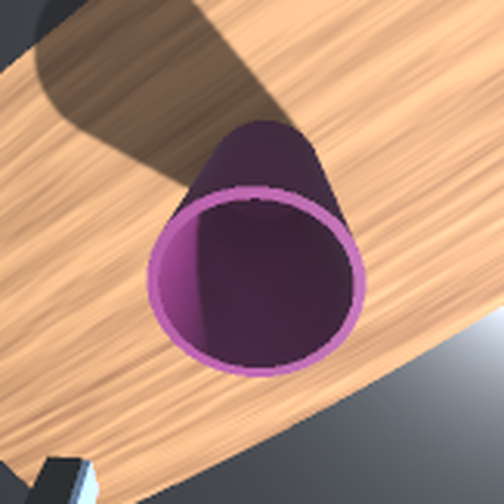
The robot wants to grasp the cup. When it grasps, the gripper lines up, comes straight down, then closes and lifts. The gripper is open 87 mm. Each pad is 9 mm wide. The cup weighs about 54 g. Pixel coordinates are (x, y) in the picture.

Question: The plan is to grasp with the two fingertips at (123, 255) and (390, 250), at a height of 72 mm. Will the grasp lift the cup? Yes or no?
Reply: Yes
